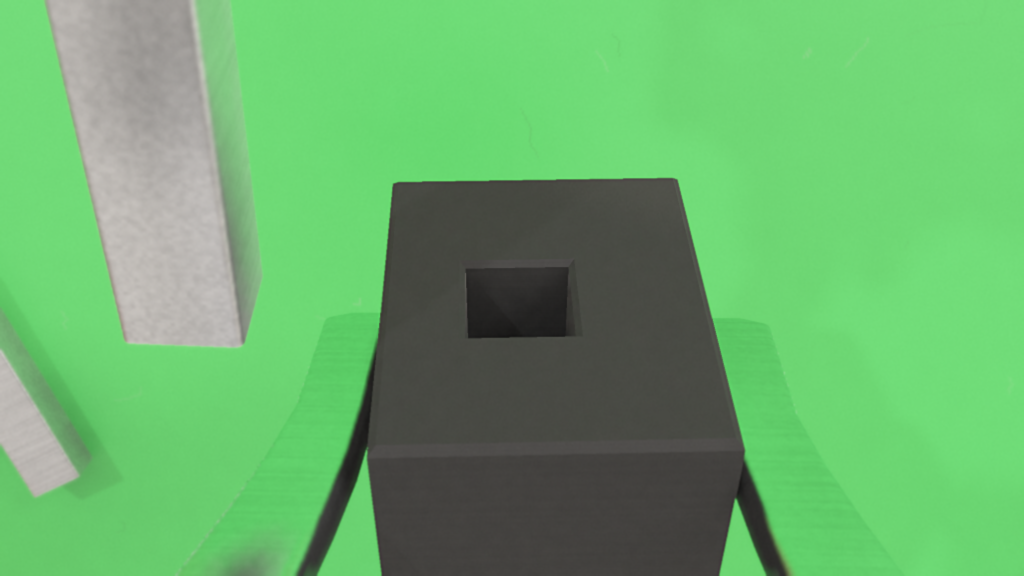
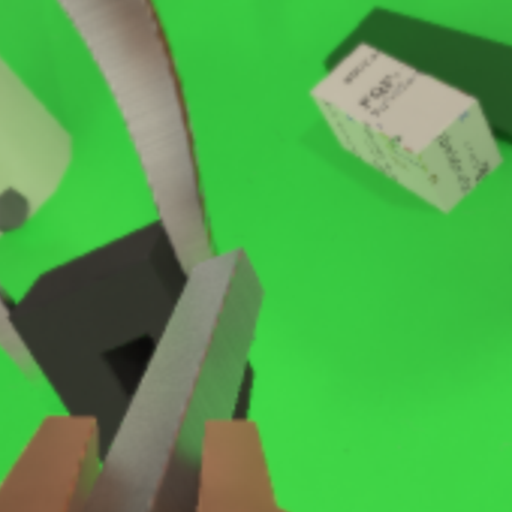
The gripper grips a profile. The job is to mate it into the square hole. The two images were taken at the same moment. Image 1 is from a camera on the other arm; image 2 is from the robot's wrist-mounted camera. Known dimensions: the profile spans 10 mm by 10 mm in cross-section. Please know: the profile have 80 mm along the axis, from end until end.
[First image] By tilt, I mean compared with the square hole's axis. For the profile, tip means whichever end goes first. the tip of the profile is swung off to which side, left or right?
left
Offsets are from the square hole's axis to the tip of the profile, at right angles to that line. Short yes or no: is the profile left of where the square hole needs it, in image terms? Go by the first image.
Yes
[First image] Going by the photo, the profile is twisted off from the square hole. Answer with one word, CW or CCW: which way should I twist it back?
CCW
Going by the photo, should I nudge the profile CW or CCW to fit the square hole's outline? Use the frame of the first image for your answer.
Nudge it 2° CCW.
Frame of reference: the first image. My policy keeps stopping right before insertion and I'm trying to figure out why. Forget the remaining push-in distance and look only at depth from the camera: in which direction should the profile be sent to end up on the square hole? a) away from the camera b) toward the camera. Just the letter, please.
a
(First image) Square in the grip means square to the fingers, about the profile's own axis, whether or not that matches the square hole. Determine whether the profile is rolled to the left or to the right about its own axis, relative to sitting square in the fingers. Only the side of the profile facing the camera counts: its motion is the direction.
right
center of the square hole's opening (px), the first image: (518, 296)
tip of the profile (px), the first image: (195, 305)
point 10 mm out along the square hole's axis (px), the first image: (519, 217)
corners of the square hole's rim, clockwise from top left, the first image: (465, 264), (568, 262), (576, 332), (464, 334)
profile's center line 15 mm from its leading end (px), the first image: (170, 159)
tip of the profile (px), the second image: (229, 280)
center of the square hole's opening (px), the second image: (138, 367)
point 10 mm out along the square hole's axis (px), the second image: (128, 390)
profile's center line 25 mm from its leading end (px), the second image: (207, 342)
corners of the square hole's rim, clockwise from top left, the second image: (102, 354), (148, 335), (174, 379), (128, 397)
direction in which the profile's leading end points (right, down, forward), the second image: [0.12, -0.47, 0.88]
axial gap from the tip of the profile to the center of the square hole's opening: 10.4 mm
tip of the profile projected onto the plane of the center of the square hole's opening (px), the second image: (234, 260)
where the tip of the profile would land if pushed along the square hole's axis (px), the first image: (216, 390)
